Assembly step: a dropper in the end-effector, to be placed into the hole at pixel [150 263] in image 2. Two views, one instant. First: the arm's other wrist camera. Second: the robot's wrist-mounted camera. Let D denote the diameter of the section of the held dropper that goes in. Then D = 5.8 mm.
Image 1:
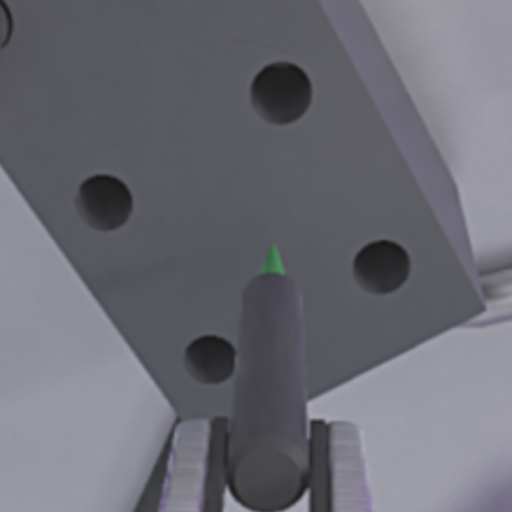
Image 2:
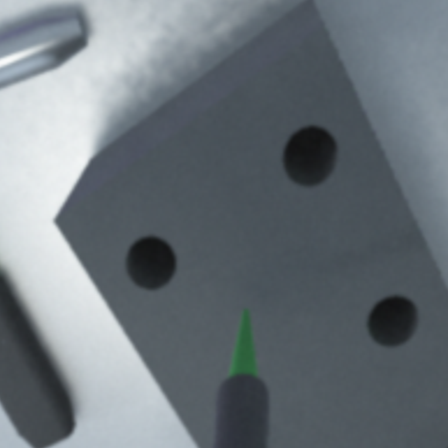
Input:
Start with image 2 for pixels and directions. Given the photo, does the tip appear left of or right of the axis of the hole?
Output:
Right
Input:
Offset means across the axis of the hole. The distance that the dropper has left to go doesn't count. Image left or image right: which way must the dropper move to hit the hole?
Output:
Image left
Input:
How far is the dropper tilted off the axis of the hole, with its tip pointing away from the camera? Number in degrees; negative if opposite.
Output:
-9
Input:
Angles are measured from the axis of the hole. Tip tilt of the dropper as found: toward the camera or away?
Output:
As found, the tip is tilted 9° toward the camera.
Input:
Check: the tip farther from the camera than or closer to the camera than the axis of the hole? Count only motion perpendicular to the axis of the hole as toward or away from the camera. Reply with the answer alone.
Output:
Farther
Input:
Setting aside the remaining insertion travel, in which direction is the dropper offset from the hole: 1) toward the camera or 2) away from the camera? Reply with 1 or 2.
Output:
2
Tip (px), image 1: [272, 248]
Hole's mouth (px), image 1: [381, 267]
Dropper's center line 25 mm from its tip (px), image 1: [271, 292]
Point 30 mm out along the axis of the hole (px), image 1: [390, 352]
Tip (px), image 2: [246, 311]
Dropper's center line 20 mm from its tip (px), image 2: [243, 366]
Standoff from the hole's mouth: 7.6 mm
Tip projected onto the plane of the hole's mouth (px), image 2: [246, 298]
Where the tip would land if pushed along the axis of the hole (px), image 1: [273, 229]
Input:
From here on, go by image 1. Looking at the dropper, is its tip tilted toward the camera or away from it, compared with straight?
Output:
away
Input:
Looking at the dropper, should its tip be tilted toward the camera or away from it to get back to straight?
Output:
toward
